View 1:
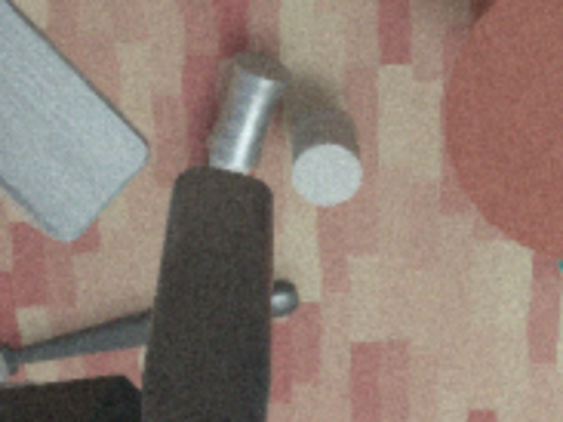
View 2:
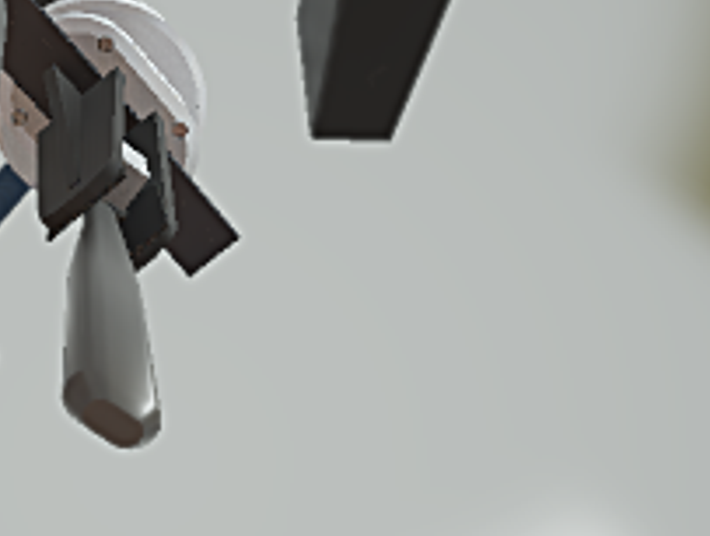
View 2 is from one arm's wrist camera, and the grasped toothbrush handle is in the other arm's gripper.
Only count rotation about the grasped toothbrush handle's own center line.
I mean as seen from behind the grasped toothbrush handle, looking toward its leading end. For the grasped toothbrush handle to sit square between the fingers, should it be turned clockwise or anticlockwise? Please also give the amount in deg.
13 degrees anticlockwise

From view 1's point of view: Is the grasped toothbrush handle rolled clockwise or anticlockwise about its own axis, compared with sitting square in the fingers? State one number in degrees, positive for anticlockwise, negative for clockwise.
-13

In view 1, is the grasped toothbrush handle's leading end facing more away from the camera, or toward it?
away
